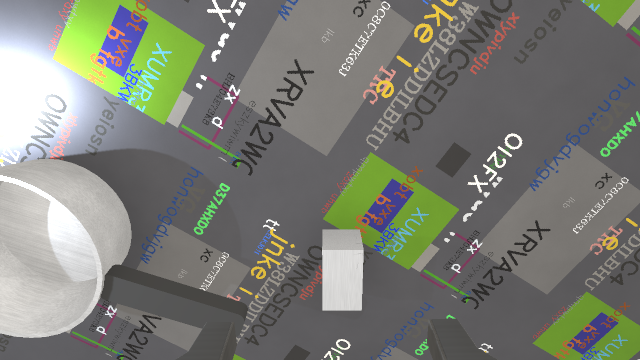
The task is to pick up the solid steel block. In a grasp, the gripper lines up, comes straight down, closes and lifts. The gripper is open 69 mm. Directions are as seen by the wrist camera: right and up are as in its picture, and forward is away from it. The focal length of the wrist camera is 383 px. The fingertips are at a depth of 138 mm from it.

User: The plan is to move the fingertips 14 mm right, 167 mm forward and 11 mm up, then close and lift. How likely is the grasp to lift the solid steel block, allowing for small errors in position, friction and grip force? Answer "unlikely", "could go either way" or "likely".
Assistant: likely
